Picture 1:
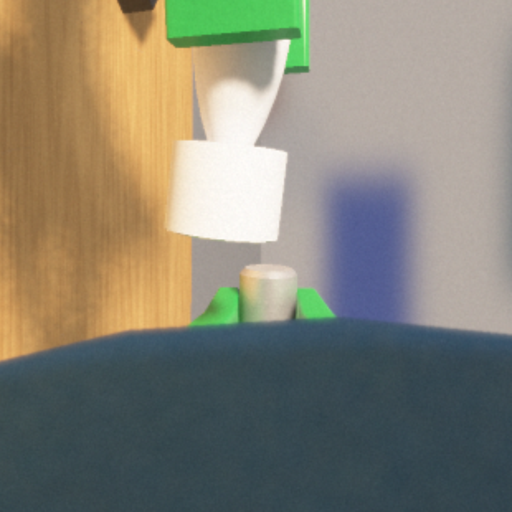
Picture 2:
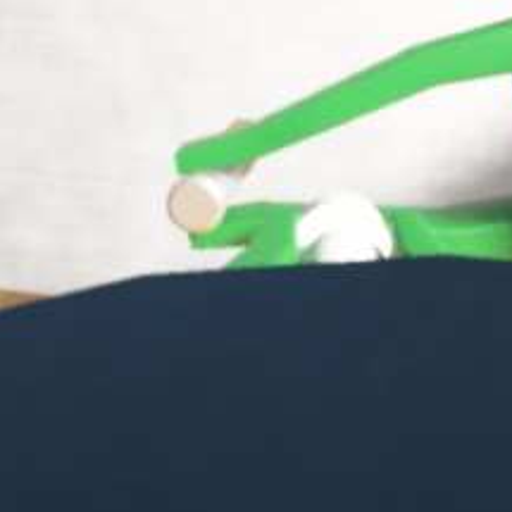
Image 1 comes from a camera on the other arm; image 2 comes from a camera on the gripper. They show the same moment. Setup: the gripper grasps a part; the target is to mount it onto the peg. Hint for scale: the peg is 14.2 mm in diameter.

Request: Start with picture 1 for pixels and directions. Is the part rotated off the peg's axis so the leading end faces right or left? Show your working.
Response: Leading end at (220, 233)
30 mm back along its center line: (239, 62)
If it were straight, that would be at (224, 63)
The difference has a component of 14.9 px right
At about 5.73 px/mm, that's 14.9 / 5.73 = 2.6 mm
Its tail end leans asin(2.6 / 30) = 5° that way, so its leading end points left
Answer: left
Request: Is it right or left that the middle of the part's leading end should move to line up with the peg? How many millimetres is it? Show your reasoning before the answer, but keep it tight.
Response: Leading end at (220, 233), peg at (268, 268)
Gap along the axis ≈ 11.2 mm
Pushed straight on, it lands at (219, 296)
Its miss has a component of 47.0 px left
Scale that way ≈ 4.69 px/mm
Offset = 47.0 / 4.69 = 10.0 mm
Answer: 10.0 mm right
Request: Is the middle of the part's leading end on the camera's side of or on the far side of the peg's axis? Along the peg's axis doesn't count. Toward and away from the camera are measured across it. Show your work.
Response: Picture 1: leading end at (220, 233), peg at (268, 268)
Picture 2: leading end at (339, 237), peg at (194, 206)
Let g be the gap along the axis, d the offset away from picture 1's camera, and s the offset to the right in picture 1
s ≈ -10.0 mm
In picture 1 it looks 5.8 mm out along the axis: 0.99 g + 0.16 d + 0.01 s = 5.8
In picture 2 it looks 30.1 mm across the axis (right is positive): -0.68 d - 0.74 s = 30.1
Solving: g = 11.4 mm, d = -33.4 mm
Answer: camera's side
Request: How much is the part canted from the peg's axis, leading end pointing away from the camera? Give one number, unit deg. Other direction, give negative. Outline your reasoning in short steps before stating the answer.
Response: Leading end at (220, 233)
30 mm back along its center line: (239, 62)
If it were straight, that would be at (224, 63)
The difference has a component of 0.9 px towards the camera
At about 1.51 px/mm, that's 0.9 / 1.51 = 0.6 mm
Its tail end leans asin(0.6 / 30) = 1° that way, so its leading end points away from the camera
Answer: 1
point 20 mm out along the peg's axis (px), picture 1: (270, 186)
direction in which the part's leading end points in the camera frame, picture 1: [-0.11, 0.99, 0.08]
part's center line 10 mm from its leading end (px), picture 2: (340, 247)
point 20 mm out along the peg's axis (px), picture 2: (176, 229)
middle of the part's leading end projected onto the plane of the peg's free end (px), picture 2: (338, 224)
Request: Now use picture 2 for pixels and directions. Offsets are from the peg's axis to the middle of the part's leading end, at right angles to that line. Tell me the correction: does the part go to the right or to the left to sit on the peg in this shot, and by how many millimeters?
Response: To the left, 34.2 millimeters
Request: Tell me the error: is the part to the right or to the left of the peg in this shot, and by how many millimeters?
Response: To the right, 34.2 millimeters
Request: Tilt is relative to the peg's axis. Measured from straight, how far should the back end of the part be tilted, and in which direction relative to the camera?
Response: 5°, away from the camera
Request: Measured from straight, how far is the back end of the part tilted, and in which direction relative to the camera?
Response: 5°, toward the camera
